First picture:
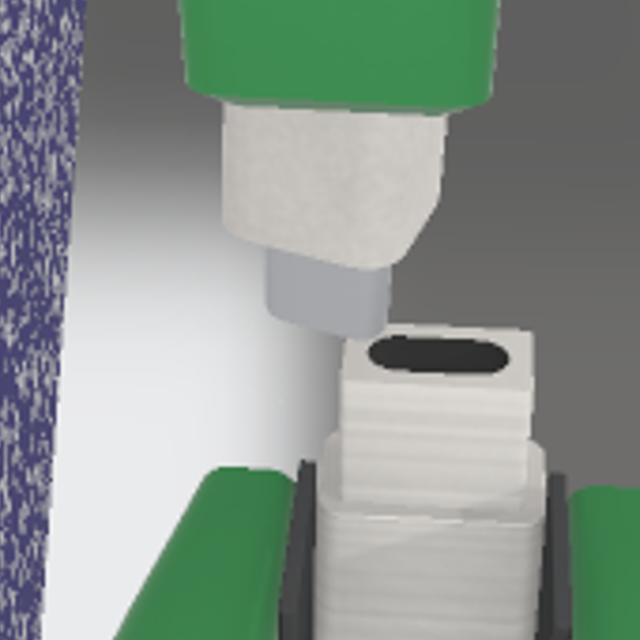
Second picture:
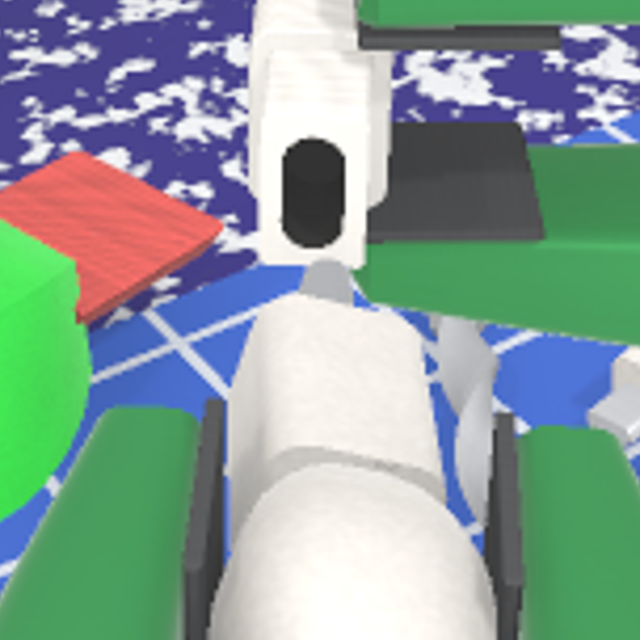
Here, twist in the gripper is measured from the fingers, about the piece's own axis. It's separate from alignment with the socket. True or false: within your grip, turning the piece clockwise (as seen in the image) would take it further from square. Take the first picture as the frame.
True
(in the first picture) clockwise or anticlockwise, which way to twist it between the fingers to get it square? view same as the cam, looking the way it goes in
anticlockwise
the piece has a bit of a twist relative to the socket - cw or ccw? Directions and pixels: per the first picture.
cw
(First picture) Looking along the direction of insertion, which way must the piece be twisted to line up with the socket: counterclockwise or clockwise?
counterclockwise
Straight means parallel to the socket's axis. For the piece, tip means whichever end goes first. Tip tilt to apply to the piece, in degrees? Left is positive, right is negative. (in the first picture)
-2°
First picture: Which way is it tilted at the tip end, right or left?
left
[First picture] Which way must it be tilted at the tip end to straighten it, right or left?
right
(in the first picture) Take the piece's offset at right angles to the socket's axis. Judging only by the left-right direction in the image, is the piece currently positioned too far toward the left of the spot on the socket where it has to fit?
Yes
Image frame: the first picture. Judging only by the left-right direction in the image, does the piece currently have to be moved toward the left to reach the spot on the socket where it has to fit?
No
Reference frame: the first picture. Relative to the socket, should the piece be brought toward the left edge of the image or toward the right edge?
It should be brought toward the right edge.
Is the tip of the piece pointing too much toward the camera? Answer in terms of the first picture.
No
